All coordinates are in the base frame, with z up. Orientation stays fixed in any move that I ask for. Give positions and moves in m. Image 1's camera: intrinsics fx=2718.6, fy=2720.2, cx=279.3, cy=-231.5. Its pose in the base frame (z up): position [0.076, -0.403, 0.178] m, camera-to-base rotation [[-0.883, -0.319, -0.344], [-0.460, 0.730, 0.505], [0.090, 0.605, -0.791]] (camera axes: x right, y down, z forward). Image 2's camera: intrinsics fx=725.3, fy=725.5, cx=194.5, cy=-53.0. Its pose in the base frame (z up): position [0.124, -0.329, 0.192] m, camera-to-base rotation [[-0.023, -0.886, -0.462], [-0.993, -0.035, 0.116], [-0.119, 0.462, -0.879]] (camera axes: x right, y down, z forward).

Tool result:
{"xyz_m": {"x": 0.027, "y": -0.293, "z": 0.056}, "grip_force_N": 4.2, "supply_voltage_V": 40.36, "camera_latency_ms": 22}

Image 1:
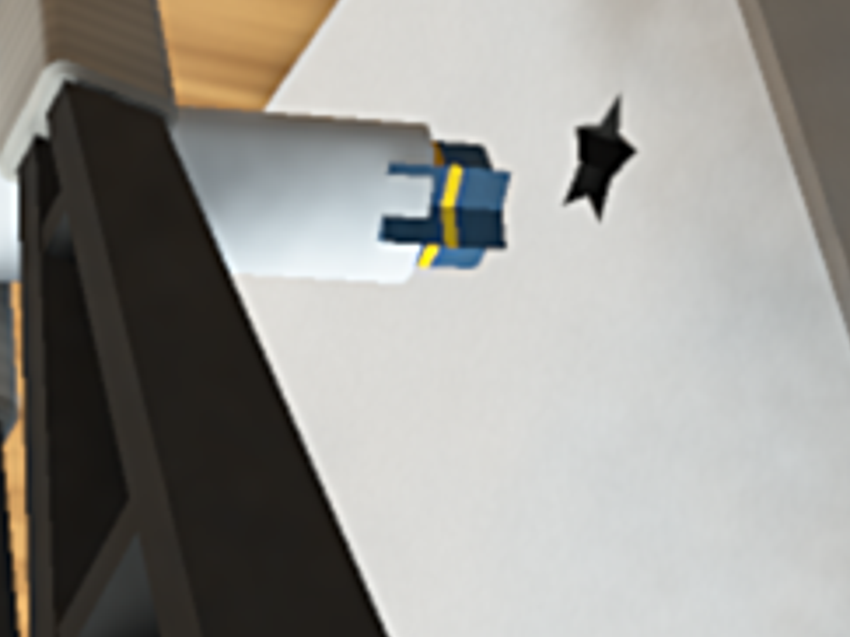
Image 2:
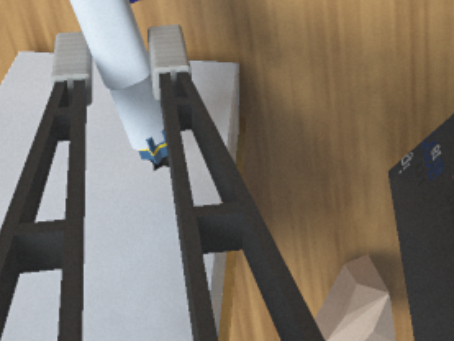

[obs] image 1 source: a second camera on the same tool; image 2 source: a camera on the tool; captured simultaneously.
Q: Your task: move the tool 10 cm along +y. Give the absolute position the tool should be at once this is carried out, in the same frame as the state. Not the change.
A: {"x": 0.027, "y": -0.193, "z": 0.056}
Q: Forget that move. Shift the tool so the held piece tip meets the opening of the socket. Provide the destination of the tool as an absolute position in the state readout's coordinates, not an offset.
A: {"x": 0.016, "y": -0.292, "z": 0.047}
